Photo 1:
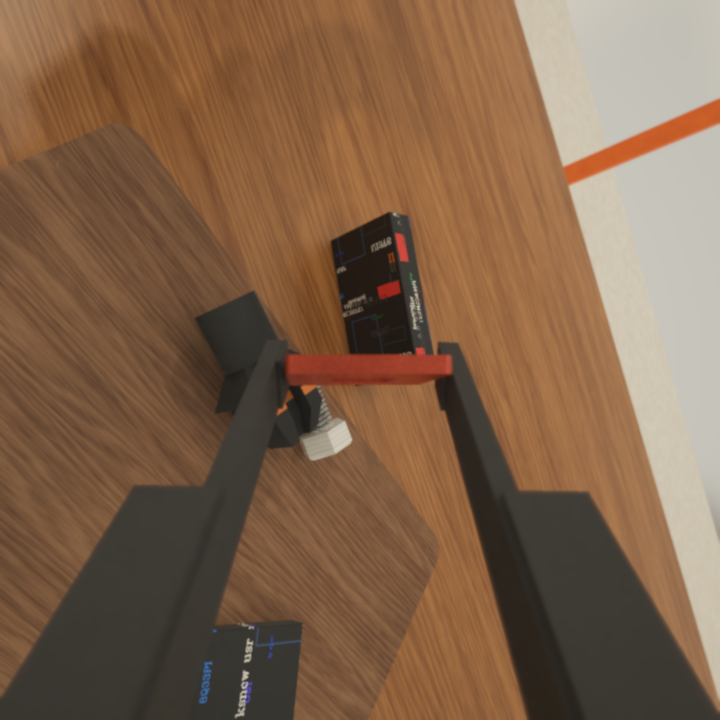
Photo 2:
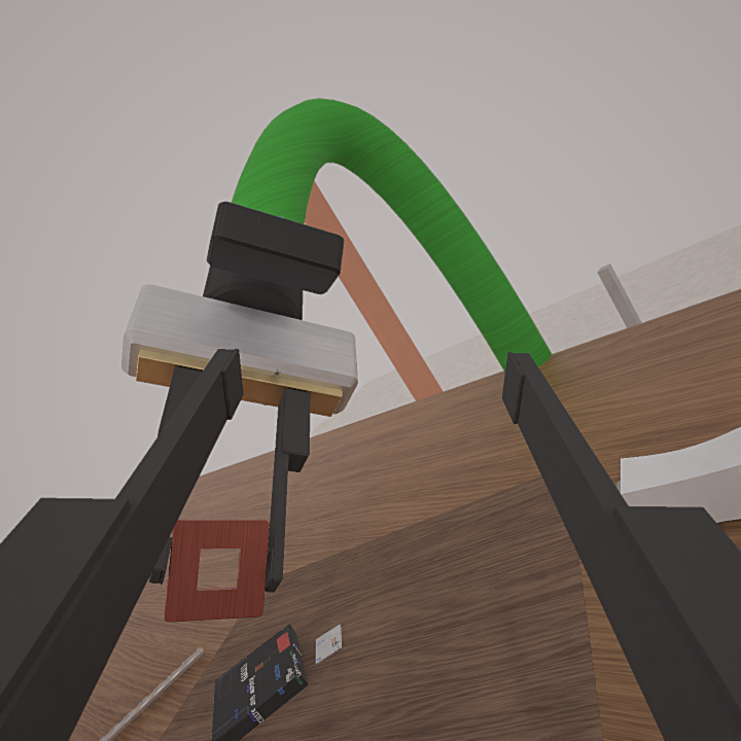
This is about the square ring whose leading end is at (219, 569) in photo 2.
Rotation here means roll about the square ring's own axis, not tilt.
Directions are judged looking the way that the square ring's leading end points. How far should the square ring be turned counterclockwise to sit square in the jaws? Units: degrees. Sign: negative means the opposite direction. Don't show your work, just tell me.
6
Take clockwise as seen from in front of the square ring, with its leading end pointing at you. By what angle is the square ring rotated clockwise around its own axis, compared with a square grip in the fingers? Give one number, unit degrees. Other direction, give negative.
-6
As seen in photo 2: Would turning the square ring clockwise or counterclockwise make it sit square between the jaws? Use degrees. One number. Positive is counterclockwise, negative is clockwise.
-6
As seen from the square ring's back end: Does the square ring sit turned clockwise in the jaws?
Yes
